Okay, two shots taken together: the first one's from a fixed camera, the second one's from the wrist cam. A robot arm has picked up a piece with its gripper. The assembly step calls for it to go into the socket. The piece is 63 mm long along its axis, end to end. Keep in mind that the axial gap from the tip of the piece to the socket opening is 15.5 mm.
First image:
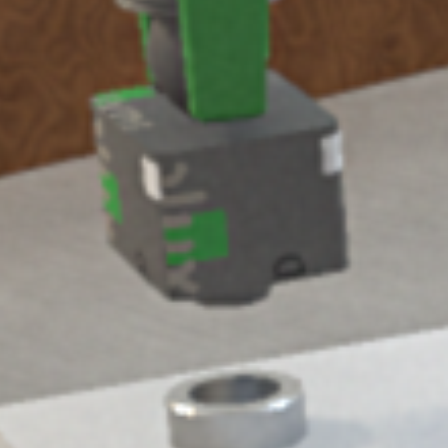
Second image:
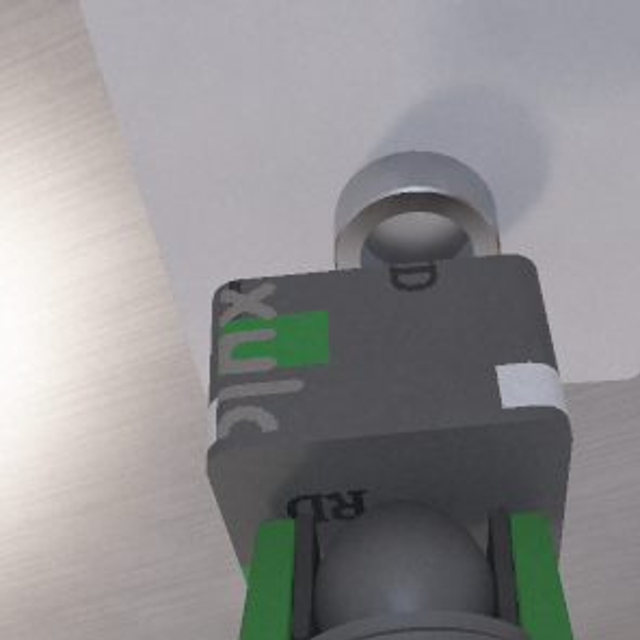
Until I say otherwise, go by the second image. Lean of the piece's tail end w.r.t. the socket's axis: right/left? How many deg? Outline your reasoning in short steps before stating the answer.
Leading end at (380, 323)
30 mm back along its center line: (396, 504)
If it were straight, that would be at (383, 502)
The difference has a component of 13.3 px right
At about 8.5 px/mm, that's 13.3 / 8.5 = 1.6 mm
Its tail end leans asin(1.6 / 30) = 3° that way, so its leading end points left
Final answer: right, 3°
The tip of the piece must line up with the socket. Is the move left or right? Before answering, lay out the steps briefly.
Leading end at (380, 323), socket at (417, 259)
Gap along the axis ≈ 15.5 mm
Pushed straight in, it lands at (379, 247)
Its miss has a component of 37.9 px left
Scale that way ≈ 6.98 px/mm
Offset = 37.9 / 6.98 = 5.4 mm
Final answer: right
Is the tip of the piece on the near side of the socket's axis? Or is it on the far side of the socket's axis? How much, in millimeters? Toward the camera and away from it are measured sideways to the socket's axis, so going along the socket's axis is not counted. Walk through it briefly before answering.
The second image: leading end at (380, 323), socket at (417, 259)
The first image: leading end at (230, 294), socket at (234, 390)
Let g be the gap along the axis, d the offset away from the second image's camera, and s the offset to the right in the second image
s ≈ -5.4 mm
In the second image it looks 8.0 mm out along the axis: 0.64 g + 0.77 d + 0.02 s = 8.0
In the first image it looks 16.5 mm out along the axis: 0.95 g - 0.08 d - 0.3 s = 16.5
Solving: g = 15.5 mm, d = -2.3 mm
Final answer: near side, 2.3 mm
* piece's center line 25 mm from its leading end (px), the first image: (217, 154)
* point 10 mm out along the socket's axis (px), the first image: (229, 335)
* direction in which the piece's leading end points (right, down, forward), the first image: [0.05, 0.89, 0.46]
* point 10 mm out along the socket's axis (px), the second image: (419, 307)
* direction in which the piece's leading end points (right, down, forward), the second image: [-0.09, -0.83, 0.55]
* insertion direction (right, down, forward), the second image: [-0.04, -0.82, 0.57]
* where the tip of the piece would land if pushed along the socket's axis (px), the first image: (238, 379)
